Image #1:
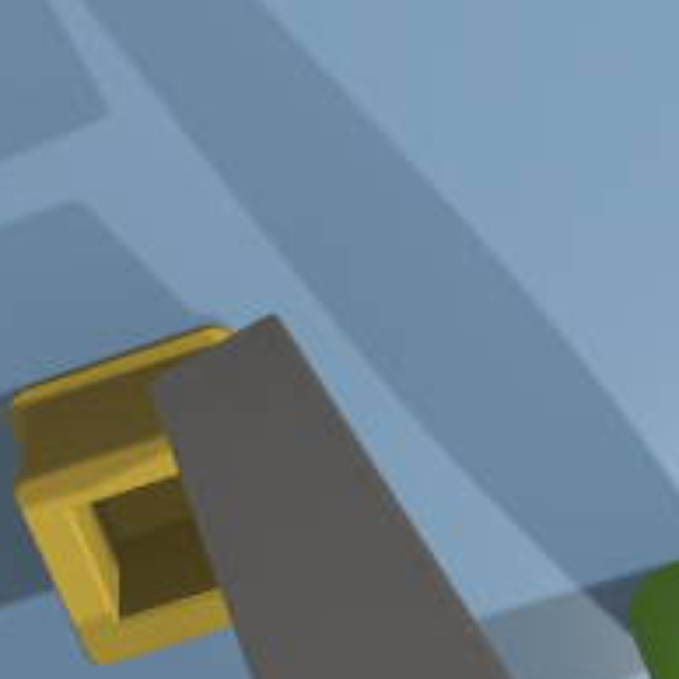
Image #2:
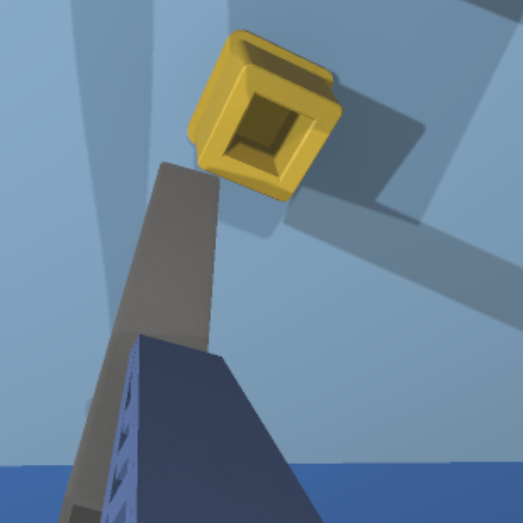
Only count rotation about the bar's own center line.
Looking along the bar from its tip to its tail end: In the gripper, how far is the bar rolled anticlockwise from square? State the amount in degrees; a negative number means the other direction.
-7
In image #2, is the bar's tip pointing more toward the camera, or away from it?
Away
